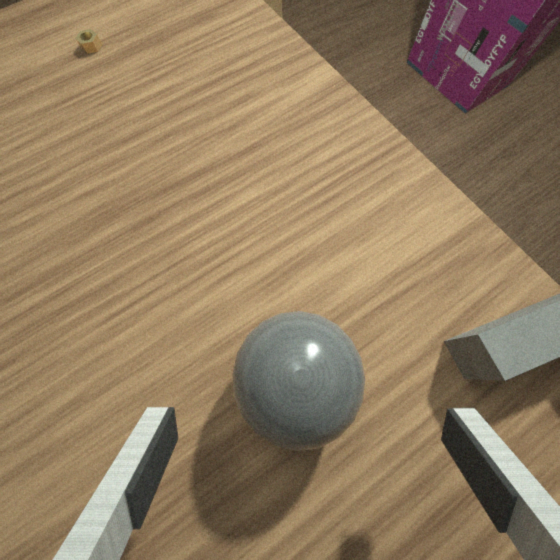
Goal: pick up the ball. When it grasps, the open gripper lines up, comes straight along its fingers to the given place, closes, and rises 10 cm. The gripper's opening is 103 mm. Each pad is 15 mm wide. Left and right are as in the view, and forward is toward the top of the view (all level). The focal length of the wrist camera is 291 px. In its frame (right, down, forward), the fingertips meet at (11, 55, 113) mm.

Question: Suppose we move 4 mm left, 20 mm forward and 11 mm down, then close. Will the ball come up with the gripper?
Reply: Yes

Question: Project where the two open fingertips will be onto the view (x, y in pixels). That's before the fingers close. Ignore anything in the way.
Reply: (181, 369) and (413, 369)

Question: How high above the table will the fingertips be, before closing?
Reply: 45 mm

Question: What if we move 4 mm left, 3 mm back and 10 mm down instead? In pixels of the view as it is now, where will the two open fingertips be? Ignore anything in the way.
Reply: (175, 426) and (422, 427)

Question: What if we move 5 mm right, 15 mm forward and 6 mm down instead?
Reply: (197, 381) and (442, 382)

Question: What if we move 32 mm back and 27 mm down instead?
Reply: (190, 493) and (423, 495)
